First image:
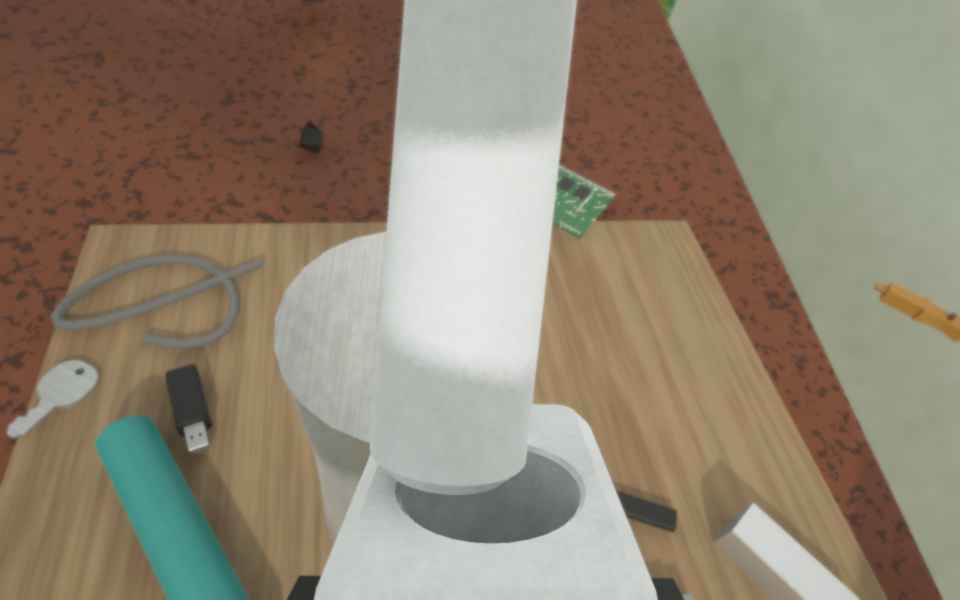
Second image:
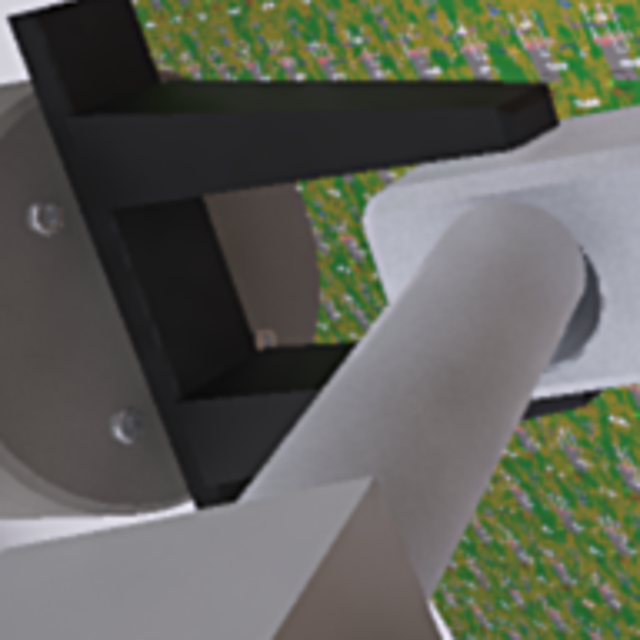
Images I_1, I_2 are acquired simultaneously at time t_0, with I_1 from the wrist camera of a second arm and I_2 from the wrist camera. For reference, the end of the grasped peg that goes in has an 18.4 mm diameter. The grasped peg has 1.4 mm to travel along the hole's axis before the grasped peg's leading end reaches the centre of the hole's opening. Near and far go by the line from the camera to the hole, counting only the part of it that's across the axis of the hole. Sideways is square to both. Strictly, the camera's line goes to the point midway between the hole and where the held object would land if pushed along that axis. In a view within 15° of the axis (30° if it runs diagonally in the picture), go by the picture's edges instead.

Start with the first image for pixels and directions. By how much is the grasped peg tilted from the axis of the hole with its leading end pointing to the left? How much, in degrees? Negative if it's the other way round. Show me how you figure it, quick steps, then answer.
Leading end at [447, 466]
50 mm back along its center line: [488, 28]
If it were straight, that would be at [440, 12]
The difference has a component of 47.5 px to the right
At about 9.54 px/mm, that's 47.5 / 9.54 = 5.0 mm
Its rear end leans asin(5.0 / 50) = 6° that way, so its leading end points to the left
Final answer: +6
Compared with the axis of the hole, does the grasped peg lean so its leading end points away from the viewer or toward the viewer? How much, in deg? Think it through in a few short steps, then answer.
If it were straight, the grasped peg would be seen about 61° from end-on
It's seen about 66° from end-on
Its rear end leans 66 - 61 = 5° away from the viewer, so its leading end points toward the viewer
Final answer: toward, 5 degrees
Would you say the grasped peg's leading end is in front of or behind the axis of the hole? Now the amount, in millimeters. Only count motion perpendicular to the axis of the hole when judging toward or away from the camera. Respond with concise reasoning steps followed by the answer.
The first image: leading end at [447, 466], hole at [490, 483]
The second image: leading end at [516, 261], hole at [521, 295]
Let g be the gap along the axis, d the offset away from the first image's camera, and s the offset to the right in the first image
s ≈ -5.1 mm
In the first image it looks 1.9 mm out along the axis: 0.86 g + 0.51 d + 0.02 s = 1.9
In the second image it looks -2.7 mm out along the axis: 0.53 g - 0.73 d + 0.44 s = -2.7
Solving: g = 1.4 mm, d = 1.6 mm
Final answer: behind, 1.6 mm
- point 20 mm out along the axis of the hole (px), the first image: [490, 318]
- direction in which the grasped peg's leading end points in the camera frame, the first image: [-0.10, 0.99, 0.12]
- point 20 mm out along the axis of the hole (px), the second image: [453, 363]
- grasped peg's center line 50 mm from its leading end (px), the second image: [370, 494]
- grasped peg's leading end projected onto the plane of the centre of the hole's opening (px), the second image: [520, 257]
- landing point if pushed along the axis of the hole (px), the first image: [447, 476]
